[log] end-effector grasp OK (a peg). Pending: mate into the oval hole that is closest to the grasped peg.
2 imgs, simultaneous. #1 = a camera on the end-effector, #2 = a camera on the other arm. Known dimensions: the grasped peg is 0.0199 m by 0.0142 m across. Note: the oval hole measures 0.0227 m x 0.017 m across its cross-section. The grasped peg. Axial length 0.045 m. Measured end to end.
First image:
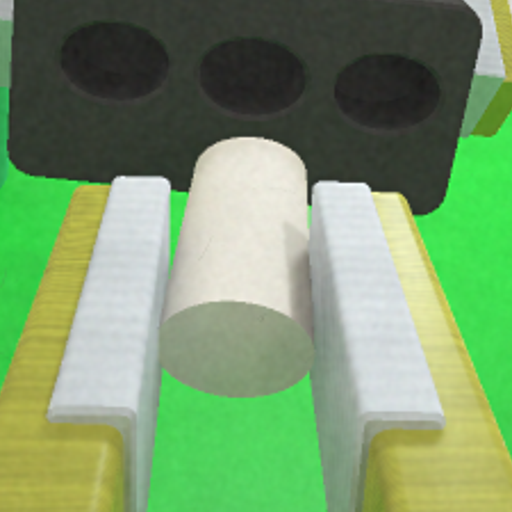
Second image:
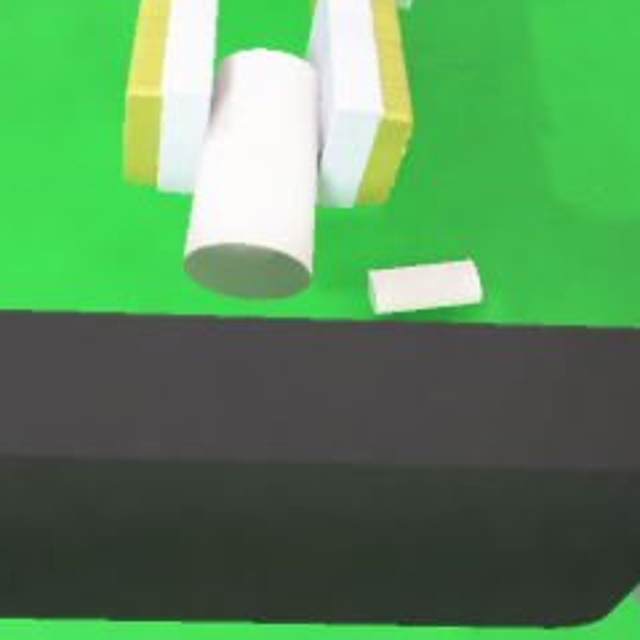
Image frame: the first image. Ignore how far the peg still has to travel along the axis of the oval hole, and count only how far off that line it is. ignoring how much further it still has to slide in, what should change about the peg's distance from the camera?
make it closer
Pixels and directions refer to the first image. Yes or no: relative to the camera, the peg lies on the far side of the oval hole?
Yes
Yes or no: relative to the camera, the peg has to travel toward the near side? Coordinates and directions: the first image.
Yes
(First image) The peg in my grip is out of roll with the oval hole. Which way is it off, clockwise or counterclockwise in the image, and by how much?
Counterclockwise, by 5°.
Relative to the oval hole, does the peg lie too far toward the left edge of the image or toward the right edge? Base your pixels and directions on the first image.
It lies too far toward the left edge.
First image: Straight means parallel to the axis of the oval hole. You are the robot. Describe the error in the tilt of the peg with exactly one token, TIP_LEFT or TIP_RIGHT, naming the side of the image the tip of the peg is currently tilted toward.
TIP_RIGHT
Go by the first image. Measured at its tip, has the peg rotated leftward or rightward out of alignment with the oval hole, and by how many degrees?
Rightward, 4°
